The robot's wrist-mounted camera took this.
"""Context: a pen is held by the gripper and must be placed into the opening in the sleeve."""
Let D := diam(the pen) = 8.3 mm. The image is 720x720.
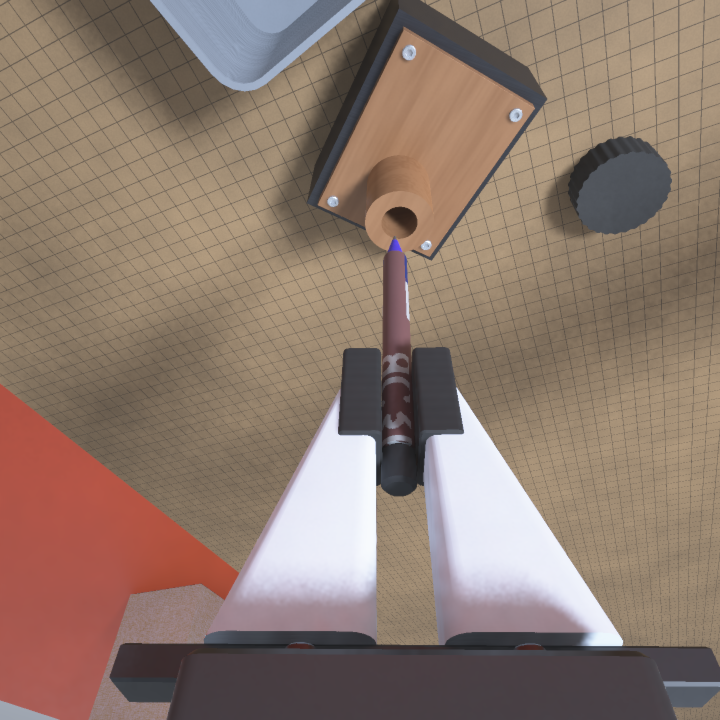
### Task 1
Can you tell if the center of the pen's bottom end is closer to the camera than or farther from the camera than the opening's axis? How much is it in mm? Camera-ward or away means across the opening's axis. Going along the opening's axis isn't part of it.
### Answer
5.7 mm closer
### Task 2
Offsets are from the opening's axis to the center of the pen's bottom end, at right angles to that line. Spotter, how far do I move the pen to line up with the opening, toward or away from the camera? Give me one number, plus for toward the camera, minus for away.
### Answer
-5.7 mm
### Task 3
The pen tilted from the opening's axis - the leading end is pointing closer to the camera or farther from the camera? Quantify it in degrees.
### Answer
0°
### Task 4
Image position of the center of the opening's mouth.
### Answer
(399, 223)
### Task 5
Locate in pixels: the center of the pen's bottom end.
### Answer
(394, 236)
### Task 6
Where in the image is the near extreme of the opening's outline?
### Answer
(399, 206)
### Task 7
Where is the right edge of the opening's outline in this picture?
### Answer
(417, 222)
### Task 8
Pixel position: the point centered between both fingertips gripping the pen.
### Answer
(396, 374)
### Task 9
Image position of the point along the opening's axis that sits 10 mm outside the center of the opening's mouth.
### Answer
(399, 236)
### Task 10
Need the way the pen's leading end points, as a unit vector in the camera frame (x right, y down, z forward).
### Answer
[0.03, -0.70, 0.71]
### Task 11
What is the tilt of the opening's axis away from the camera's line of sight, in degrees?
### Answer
30
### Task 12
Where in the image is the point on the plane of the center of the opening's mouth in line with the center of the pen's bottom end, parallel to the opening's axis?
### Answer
(394, 210)
